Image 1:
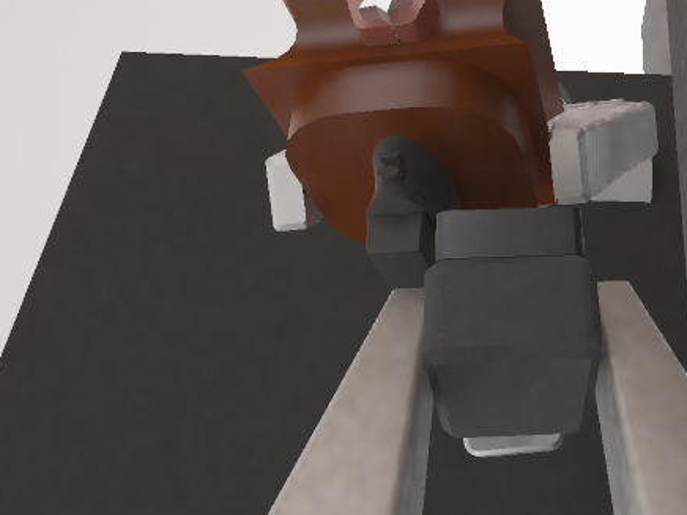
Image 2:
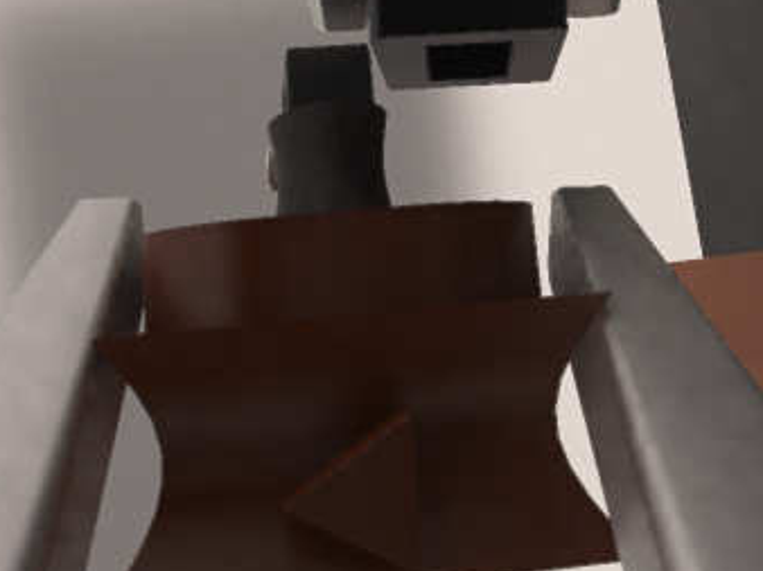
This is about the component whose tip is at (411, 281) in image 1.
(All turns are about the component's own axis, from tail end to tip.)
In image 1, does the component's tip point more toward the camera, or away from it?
toward
